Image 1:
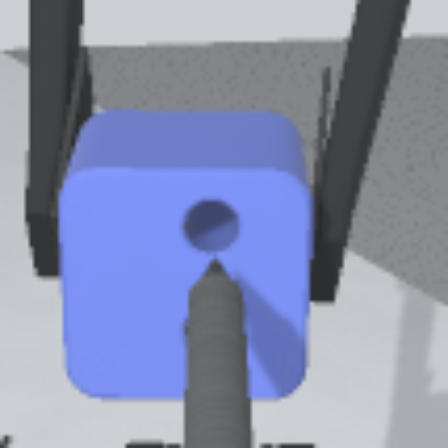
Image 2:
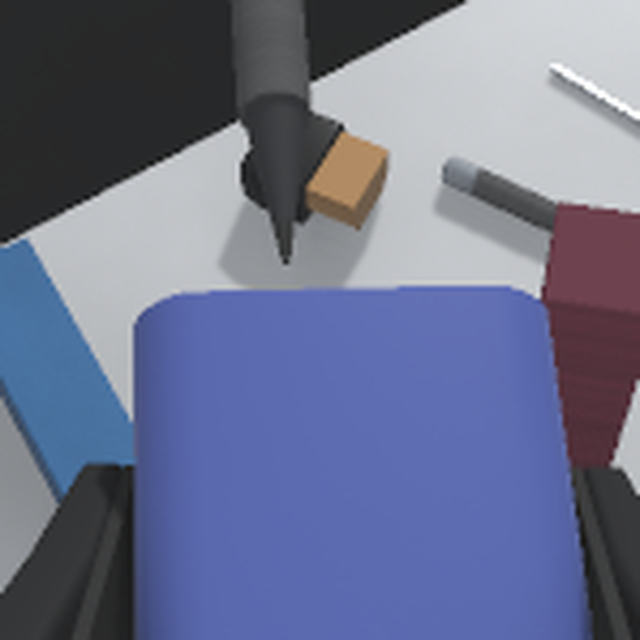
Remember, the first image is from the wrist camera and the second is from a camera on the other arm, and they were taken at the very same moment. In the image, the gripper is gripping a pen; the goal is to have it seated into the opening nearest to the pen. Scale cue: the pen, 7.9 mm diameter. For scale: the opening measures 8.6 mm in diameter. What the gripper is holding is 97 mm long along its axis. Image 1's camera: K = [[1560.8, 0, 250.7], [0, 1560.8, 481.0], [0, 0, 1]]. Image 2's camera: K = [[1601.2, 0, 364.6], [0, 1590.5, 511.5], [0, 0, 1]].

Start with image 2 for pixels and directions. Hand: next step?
Shift the pen 0.7 mm to the right and 1.5 mm toward the viewer. Then guide it straight in.
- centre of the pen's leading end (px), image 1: (215, 259)
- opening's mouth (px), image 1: (211, 228)
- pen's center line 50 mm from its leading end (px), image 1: (217, 386)
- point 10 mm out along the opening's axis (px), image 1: (211, 249)
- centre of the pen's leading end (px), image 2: (286, 262)
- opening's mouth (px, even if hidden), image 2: (298, 336)
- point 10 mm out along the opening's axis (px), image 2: (292, 252)
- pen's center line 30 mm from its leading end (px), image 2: (269, 31)
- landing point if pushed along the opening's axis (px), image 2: (291, 345)
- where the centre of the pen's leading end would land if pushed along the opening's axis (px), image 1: (215, 237)
